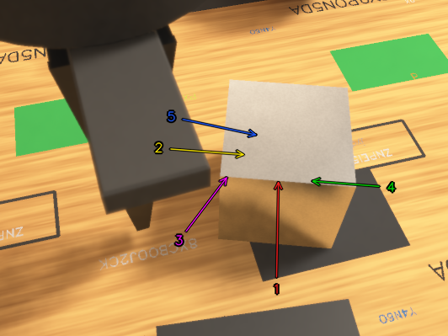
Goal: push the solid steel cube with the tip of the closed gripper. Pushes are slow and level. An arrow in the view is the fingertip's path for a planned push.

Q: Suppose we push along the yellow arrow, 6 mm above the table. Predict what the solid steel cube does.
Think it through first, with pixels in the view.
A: The push goes from (170, 148) to (243, 154).
In the view, it goes mostly right.
The center of mass is at (281, 165). Projected to the push's height, it's at (276, 188).
The push's line passes above the center of mass.
Pushing right, above the center of mass, turns it clockwise.
Answer: It slides, and turns clockwise by about 15° (seen from above).
